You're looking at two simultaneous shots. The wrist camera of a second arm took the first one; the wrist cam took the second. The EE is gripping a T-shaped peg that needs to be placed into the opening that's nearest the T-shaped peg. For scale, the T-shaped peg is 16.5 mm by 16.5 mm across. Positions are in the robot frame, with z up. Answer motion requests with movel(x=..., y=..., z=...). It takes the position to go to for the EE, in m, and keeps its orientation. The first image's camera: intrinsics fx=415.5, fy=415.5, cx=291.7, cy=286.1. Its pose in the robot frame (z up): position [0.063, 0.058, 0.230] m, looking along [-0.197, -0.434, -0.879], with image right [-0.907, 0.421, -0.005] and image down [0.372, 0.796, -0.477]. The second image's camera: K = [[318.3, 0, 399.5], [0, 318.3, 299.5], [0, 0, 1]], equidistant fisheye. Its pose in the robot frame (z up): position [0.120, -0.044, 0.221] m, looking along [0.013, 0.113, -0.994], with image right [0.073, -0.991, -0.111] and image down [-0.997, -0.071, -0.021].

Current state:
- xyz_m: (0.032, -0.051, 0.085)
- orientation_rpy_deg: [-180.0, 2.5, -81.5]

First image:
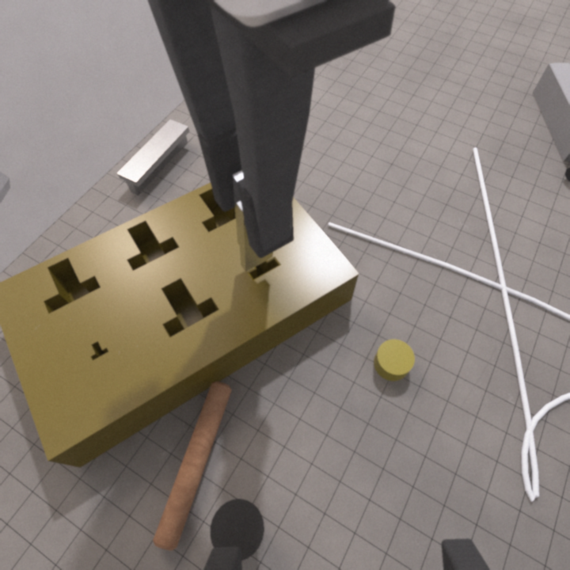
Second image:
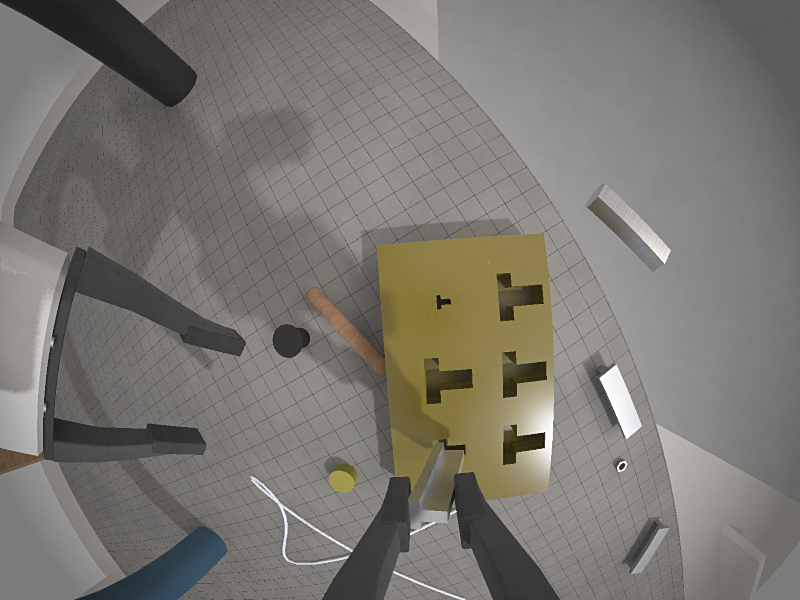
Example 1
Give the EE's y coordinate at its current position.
-0.051 m
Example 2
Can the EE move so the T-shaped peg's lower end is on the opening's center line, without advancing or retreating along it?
movel(x=0.028, y=-0.053, z=0.085)
